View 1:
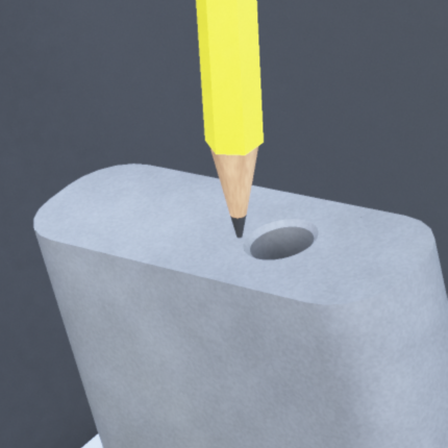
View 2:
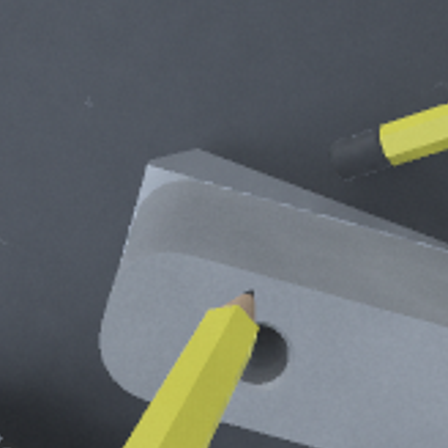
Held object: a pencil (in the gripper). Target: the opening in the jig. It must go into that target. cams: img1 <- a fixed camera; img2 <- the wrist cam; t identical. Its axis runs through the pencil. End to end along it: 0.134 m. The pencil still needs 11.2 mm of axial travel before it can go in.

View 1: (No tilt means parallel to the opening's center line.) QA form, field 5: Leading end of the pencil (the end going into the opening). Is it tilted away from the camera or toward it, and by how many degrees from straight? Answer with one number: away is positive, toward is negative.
5°
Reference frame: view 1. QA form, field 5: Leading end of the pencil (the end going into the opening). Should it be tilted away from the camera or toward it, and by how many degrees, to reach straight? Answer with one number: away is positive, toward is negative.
-5°
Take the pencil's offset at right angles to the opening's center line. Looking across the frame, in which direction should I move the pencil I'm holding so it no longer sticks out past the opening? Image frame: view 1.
To the right.
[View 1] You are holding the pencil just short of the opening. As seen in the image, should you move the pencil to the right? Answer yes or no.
Yes
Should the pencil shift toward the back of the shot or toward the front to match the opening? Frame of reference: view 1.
Toward the back
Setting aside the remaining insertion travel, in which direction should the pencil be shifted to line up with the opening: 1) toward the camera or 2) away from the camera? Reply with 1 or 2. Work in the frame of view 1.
2
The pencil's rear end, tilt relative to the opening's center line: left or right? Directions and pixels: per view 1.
Right
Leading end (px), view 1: (239,236)
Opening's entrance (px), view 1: (280,239)
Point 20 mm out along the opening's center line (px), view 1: (257,146)
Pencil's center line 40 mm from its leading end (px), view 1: (228,37)
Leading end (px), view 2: (251,292)
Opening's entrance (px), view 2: (257,356)
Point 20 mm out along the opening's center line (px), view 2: (258,401)
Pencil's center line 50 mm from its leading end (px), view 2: (186,412)
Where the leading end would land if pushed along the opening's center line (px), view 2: (250,272)
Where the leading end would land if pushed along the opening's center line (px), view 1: (253,289)
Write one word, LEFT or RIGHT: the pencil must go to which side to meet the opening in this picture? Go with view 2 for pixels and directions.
RIGHT
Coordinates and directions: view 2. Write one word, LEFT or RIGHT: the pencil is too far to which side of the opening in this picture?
LEFT
